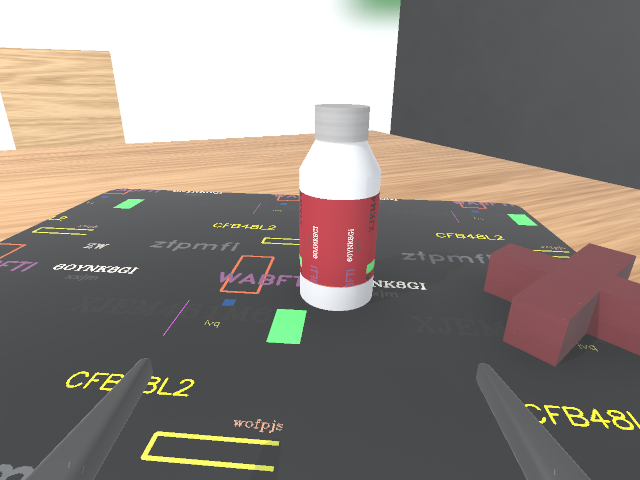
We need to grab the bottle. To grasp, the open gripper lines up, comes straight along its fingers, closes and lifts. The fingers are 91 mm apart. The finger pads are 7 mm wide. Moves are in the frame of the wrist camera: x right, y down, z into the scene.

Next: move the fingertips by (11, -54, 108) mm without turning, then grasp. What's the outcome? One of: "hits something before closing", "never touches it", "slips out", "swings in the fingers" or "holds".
holds

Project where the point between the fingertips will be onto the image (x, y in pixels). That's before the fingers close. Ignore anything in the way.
(337, 207)

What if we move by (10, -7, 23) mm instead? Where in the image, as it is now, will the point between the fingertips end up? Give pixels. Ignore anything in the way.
(346, 326)

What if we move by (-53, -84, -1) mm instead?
(122, 65)

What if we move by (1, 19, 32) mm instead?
(319, 391)

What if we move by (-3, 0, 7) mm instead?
(306, 360)

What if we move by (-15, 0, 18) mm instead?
(267, 350)

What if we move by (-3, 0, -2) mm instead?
(304, 371)

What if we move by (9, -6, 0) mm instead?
(347, 348)

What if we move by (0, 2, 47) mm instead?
(316, 335)
